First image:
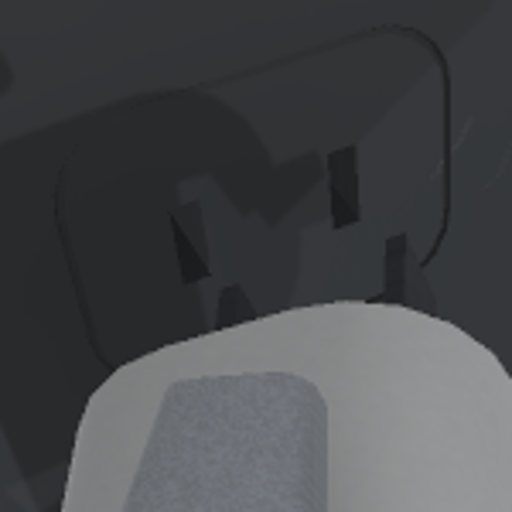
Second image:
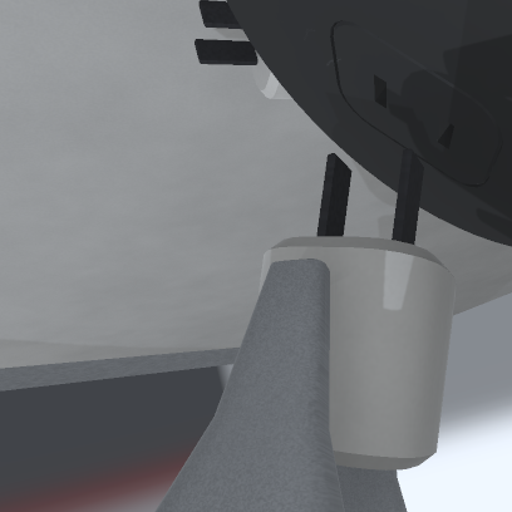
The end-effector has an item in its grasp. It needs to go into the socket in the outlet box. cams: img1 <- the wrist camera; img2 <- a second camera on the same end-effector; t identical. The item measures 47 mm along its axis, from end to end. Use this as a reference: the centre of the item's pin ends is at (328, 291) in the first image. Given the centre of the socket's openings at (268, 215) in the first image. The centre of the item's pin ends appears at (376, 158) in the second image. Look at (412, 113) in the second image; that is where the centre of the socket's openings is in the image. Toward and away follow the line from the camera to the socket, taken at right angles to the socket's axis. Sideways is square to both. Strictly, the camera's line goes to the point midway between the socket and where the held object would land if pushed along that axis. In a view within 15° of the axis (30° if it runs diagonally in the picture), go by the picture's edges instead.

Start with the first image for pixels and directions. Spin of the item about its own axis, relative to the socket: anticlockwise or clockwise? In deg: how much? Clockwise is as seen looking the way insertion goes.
18.8° anticlockwise
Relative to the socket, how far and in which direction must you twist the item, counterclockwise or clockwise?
Twist it 18.8° clockwise.
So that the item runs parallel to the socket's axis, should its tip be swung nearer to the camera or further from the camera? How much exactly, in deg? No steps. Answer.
14.6° nearer
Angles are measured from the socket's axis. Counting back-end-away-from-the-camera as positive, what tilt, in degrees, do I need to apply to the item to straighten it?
14.6 degrees
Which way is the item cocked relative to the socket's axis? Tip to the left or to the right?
Right
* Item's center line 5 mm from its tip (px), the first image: (326, 338)
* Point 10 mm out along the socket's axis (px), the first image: (327, 296)
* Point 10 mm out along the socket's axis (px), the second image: (376, 162)
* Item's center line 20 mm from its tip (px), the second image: (360, 282)
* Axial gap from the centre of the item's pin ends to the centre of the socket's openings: 10 mm
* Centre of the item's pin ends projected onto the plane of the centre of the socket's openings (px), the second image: (410, 111)
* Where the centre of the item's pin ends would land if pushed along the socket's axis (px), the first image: (272, 214)
